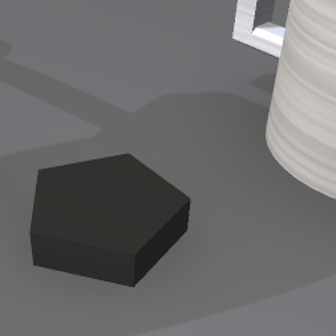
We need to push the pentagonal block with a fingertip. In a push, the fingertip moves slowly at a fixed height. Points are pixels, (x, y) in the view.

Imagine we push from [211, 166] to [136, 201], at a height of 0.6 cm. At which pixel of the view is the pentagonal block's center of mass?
[104, 215]

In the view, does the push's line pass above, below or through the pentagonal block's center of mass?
Through it

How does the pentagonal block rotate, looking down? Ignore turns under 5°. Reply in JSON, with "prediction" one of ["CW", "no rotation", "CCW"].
{"prediction": "no rotation"}
